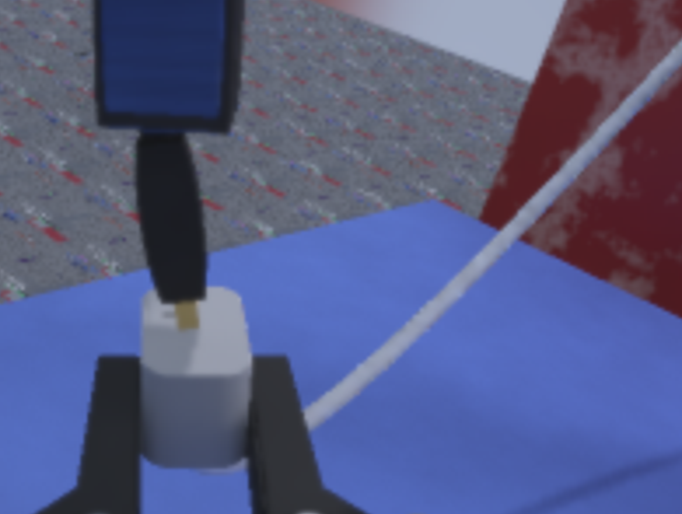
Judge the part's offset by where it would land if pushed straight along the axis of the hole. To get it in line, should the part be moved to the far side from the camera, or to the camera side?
To the far side from the camera, 5.3 mm.

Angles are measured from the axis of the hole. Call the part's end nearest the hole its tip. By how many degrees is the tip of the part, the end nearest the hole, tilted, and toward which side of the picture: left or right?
9.0° to the right

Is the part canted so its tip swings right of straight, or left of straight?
Right

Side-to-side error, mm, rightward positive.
2.4 mm

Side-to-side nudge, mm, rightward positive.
-2.4 mm

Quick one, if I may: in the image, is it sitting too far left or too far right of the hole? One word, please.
right
